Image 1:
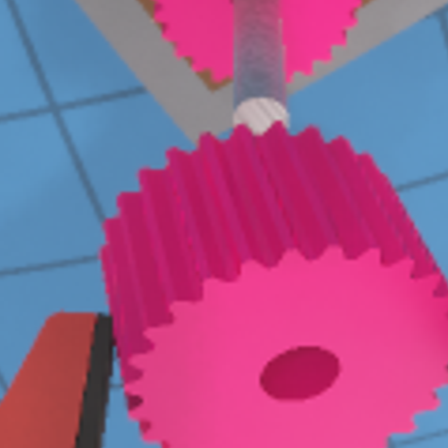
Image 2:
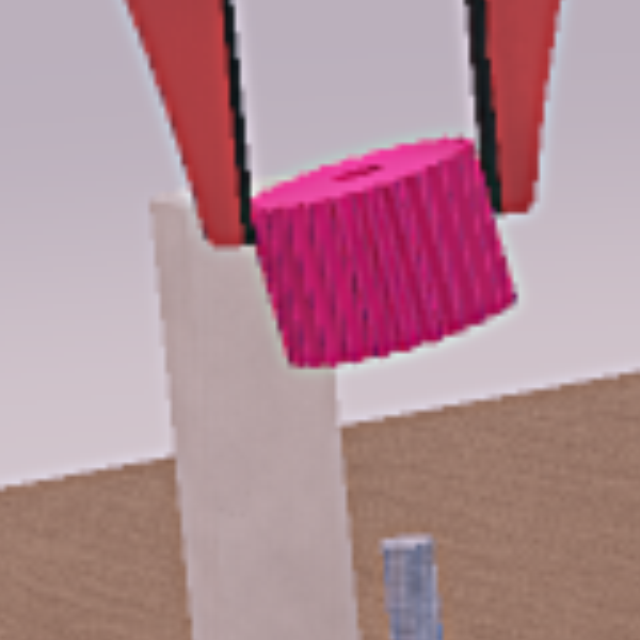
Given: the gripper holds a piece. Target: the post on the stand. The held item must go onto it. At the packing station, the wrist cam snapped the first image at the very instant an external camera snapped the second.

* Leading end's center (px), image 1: (251, 242)
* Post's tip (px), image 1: (260, 120)
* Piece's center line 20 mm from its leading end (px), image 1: (291, 351)
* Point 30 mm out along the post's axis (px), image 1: (264, 249)
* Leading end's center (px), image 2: (402, 329)
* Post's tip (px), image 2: (407, 541)
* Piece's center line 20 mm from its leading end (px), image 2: (364, 198)
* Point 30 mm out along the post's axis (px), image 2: (389, 338)
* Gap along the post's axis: 31.4 mm
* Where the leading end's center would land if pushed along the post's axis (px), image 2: (421, 542)
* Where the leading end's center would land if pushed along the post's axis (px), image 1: (249, 106)
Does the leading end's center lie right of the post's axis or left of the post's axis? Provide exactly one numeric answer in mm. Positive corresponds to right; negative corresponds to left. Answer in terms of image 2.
2.0
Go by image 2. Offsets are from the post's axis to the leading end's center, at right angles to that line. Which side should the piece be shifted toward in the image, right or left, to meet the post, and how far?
Left, 2.0 mm
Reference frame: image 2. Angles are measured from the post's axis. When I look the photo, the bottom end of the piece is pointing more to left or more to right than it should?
right
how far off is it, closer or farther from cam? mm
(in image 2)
closer, 1.9 mm
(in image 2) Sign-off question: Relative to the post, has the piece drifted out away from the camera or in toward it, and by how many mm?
In toward the camera, 1.9 mm
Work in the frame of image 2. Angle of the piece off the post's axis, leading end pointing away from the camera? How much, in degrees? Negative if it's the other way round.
2
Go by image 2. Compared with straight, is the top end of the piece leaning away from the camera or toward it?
Toward
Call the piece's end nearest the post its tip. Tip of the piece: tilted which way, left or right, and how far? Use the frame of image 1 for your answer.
11° to the left
